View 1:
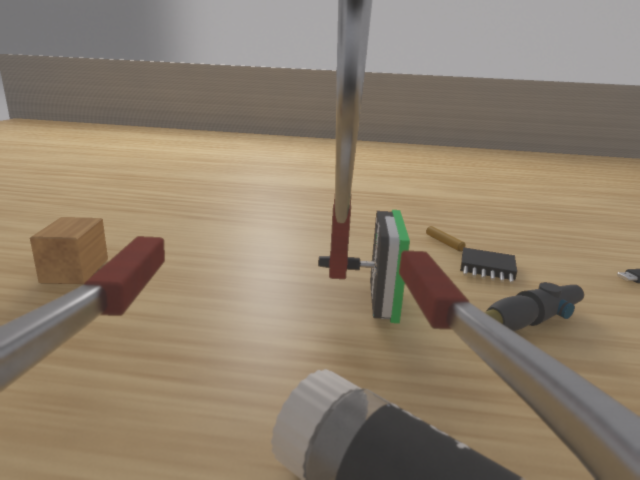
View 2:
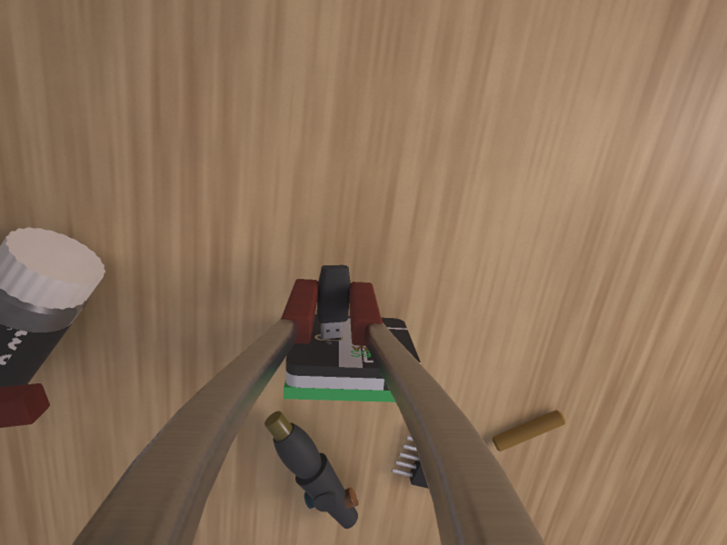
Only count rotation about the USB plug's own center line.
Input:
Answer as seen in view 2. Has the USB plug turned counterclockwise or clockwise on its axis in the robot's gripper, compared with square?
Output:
Counterclockwise
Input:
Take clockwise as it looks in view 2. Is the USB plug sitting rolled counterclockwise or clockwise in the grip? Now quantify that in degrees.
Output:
16 deg counterclockwise
